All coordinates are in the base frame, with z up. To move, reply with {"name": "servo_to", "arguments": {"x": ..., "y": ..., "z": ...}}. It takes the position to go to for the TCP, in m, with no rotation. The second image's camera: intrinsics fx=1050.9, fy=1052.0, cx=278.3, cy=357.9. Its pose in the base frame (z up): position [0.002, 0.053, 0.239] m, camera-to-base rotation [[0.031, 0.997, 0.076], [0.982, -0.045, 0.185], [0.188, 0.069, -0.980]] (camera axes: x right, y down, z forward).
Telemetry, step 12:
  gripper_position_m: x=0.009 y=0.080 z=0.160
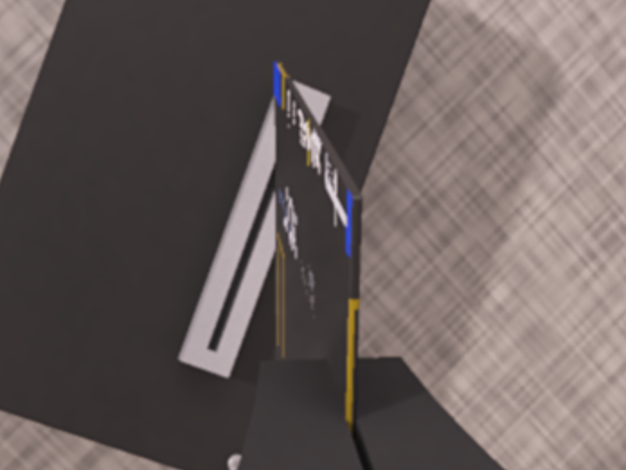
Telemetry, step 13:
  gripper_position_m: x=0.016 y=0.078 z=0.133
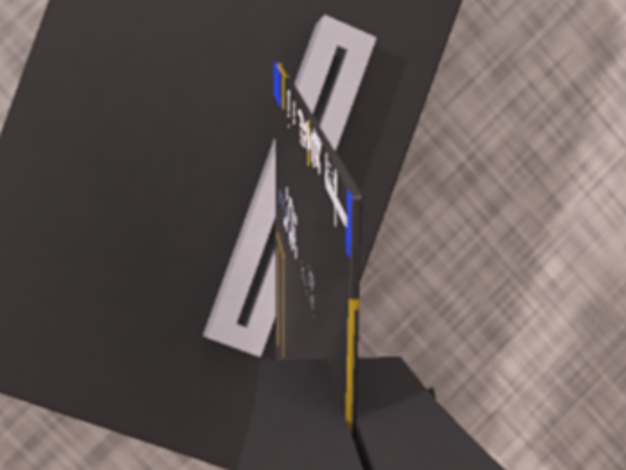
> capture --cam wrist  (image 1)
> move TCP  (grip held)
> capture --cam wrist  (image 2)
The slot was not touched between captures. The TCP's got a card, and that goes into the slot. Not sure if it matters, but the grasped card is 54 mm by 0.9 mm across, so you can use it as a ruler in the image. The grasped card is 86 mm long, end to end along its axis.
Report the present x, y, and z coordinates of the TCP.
x=0.016 y=0.078 z=0.133

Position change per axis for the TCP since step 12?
x=0.007 y=-0.002 z=-0.027
